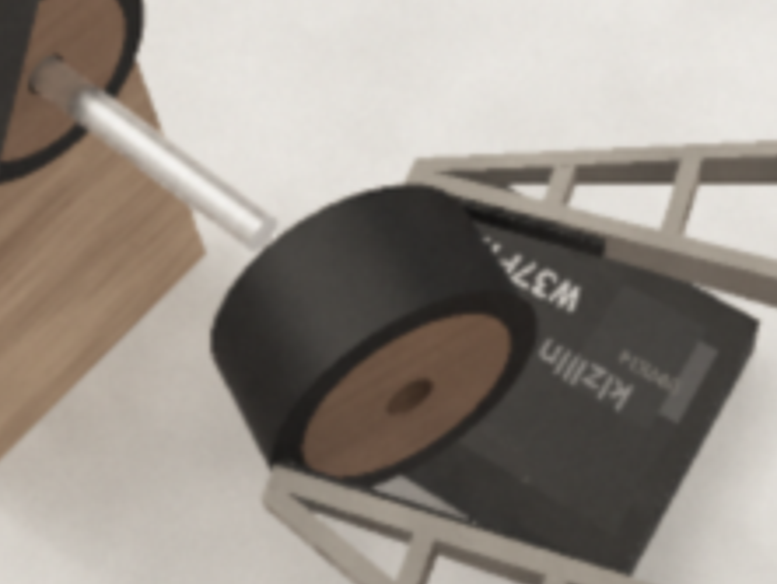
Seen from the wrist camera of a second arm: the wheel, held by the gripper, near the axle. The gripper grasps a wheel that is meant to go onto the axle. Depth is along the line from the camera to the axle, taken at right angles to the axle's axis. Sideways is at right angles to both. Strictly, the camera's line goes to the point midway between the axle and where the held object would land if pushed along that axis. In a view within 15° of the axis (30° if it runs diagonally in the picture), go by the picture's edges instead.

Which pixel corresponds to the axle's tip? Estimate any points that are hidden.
(263, 234)
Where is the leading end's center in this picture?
(341, 283)
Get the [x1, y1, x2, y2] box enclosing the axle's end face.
[248, 217, 277, 252]
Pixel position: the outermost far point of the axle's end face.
(270, 239)
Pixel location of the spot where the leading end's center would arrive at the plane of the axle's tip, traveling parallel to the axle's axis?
(270, 231)
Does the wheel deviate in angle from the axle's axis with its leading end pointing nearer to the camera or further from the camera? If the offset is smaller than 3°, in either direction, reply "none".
Further
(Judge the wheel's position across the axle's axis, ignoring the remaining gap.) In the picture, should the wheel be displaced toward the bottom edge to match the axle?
Yes
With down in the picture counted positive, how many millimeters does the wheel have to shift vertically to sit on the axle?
1.0 mm
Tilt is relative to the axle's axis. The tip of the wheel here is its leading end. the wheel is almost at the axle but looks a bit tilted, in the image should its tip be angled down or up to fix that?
its tip should be angled down.
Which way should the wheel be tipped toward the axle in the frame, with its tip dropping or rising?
dropping
